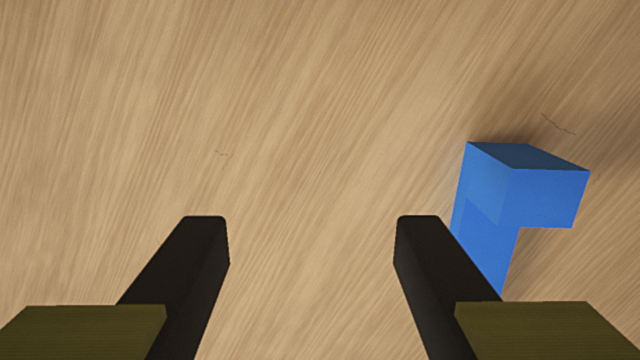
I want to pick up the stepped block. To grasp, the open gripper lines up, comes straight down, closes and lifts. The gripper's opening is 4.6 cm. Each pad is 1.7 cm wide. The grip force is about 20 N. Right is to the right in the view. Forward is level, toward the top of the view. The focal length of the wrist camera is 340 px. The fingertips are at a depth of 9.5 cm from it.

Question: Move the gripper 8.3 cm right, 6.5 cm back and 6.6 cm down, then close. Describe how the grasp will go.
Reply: It's held firmly, and lifts cleanly.

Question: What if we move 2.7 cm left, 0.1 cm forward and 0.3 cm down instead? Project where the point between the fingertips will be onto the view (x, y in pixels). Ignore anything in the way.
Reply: (216, 232)

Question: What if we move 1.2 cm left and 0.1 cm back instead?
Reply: (267, 243)
